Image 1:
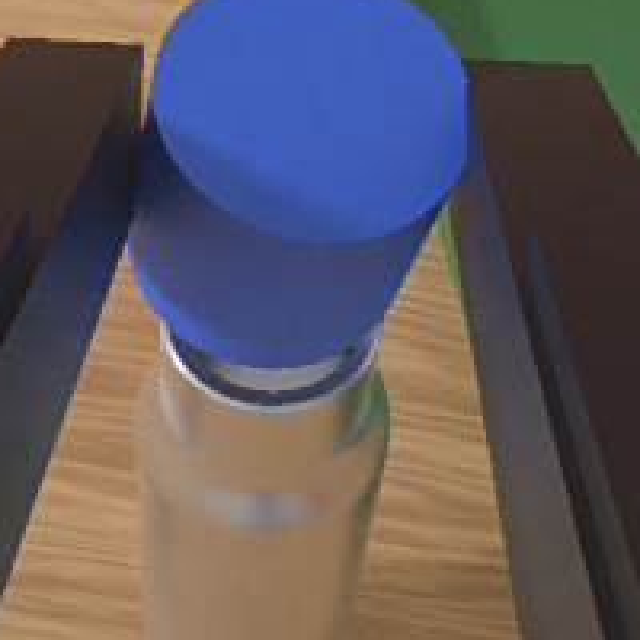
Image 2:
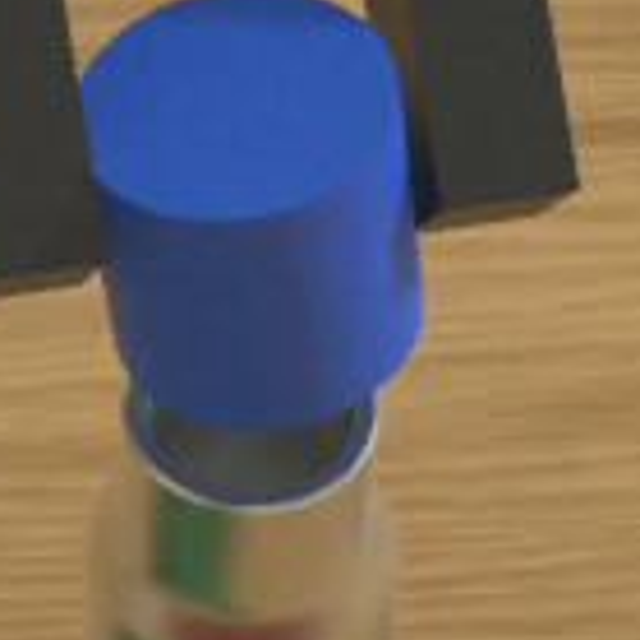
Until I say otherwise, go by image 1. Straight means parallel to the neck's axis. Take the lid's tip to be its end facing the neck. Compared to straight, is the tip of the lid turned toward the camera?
No
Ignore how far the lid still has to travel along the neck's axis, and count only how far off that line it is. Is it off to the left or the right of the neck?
left
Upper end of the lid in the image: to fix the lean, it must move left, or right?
left
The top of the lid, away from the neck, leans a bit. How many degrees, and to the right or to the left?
7° to the right
